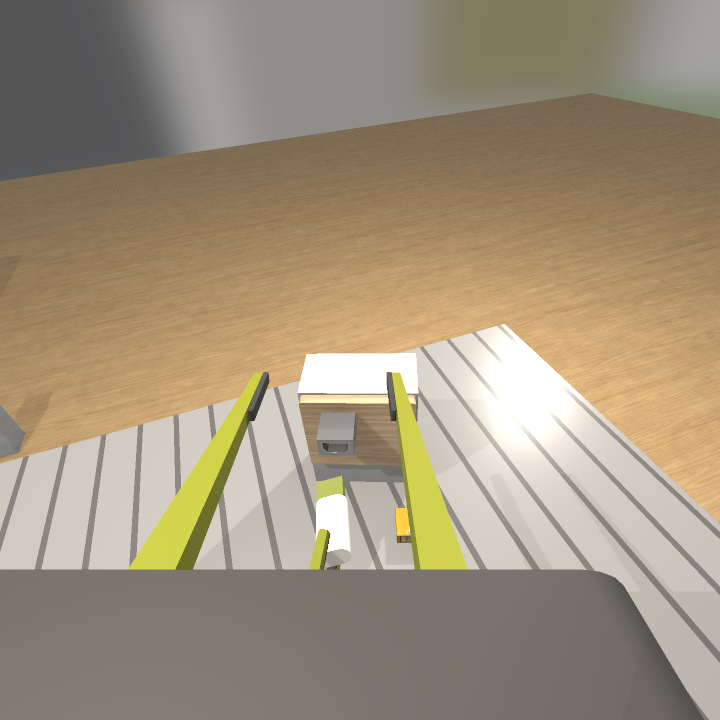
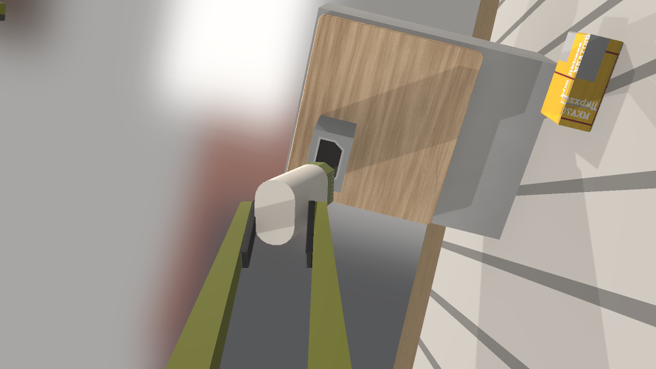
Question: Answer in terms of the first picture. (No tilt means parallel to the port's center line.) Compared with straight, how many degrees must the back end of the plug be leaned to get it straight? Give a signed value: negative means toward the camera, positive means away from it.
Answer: +12.6°
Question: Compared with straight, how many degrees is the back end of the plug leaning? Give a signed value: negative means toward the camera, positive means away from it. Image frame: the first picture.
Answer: -12.6°
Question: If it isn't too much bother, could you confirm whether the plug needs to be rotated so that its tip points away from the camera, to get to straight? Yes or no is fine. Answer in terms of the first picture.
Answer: No
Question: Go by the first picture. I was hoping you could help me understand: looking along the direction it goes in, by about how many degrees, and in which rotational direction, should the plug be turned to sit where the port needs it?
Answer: 12.3° clockwise
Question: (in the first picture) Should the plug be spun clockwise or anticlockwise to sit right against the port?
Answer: clockwise
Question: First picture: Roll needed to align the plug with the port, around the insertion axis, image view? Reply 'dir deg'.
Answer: cw 12.3
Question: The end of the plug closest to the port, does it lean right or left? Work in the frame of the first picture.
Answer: It leans left.
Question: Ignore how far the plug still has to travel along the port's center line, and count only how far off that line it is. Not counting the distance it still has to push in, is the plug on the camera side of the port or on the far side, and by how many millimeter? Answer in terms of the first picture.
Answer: On the far side, 0.8 mm.
